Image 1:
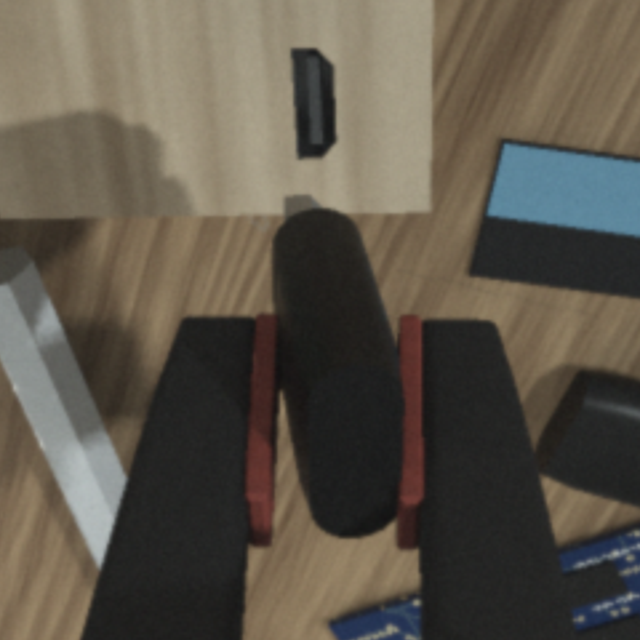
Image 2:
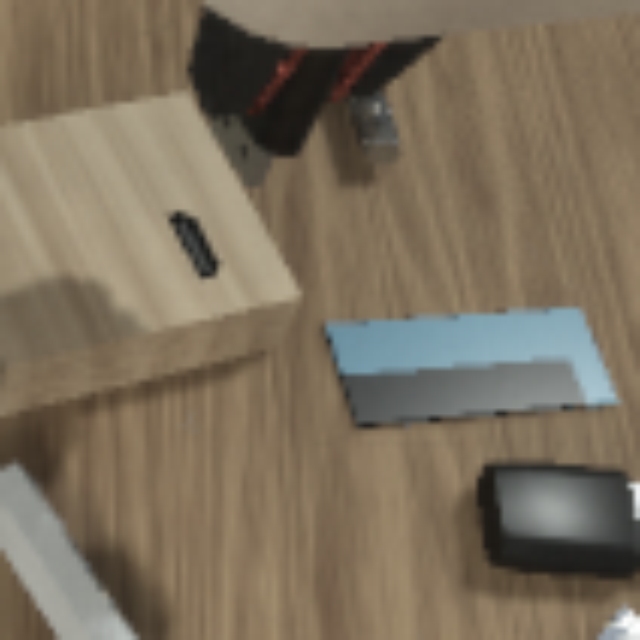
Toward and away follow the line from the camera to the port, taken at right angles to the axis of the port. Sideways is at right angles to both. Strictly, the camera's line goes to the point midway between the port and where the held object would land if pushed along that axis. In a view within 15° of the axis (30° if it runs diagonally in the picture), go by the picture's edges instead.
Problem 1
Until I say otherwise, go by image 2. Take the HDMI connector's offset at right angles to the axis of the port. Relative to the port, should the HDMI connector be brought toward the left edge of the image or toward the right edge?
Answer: It should be brought toward the left edge.
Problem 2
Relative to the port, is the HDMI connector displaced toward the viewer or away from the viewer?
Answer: Toward the viewer
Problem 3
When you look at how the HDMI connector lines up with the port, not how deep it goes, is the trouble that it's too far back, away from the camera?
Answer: No
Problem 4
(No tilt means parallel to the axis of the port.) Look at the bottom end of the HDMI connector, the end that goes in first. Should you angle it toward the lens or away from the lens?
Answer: away
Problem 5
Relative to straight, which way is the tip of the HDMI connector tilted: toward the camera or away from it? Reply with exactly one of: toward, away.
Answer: toward
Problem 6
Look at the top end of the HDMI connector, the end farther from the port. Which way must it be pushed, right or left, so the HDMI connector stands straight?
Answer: Left
